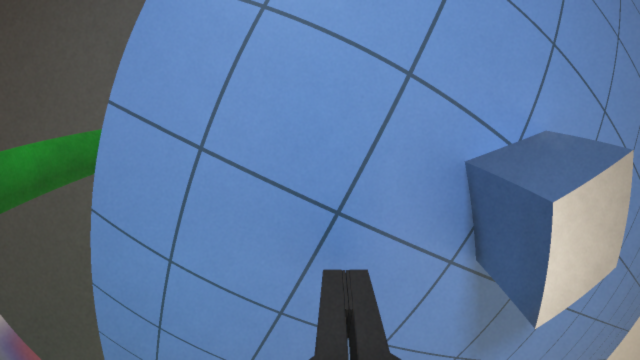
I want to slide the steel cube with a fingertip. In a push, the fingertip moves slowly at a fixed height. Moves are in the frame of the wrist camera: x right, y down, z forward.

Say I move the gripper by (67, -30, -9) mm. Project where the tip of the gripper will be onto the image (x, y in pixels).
(516, 203)

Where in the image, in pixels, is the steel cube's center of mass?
(550, 216)

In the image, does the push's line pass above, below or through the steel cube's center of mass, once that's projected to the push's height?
Above it

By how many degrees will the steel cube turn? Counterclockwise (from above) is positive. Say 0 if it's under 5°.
-12
